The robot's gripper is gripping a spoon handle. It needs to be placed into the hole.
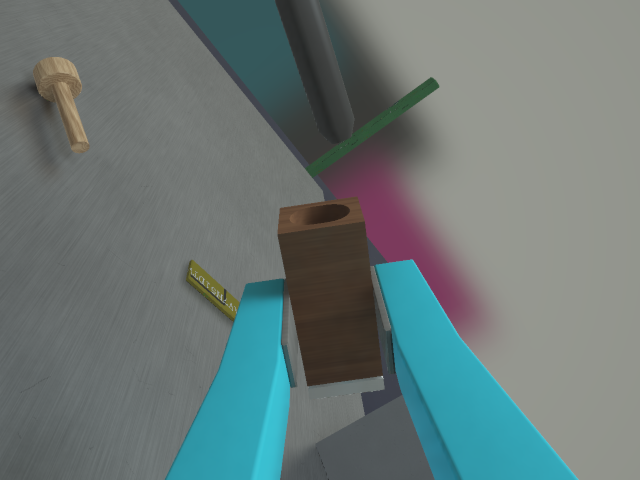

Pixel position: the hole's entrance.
(319, 214)
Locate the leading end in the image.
(341, 139)
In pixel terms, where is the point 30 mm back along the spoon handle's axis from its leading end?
(304, 25)
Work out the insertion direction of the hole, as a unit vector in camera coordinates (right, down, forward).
[0.14, 0.90, 0.42]
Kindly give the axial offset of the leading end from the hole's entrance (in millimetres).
3.0 mm
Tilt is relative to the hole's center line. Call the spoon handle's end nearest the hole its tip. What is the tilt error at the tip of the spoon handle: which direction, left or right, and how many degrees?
Right, 10°
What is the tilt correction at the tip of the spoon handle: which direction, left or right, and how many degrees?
Left, 10°
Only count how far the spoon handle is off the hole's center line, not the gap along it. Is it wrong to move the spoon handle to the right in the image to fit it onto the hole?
Yes
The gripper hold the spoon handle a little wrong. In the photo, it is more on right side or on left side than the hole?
Right side
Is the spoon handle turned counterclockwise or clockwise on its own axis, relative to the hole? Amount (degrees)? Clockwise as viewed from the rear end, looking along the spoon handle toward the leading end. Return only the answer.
counterclockwise, 20°
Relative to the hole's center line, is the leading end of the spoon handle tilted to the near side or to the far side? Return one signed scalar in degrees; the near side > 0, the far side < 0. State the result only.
-1
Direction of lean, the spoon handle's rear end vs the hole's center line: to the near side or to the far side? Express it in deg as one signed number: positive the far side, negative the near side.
-1
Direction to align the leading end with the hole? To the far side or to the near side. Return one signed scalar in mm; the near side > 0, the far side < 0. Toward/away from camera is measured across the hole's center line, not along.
43.8
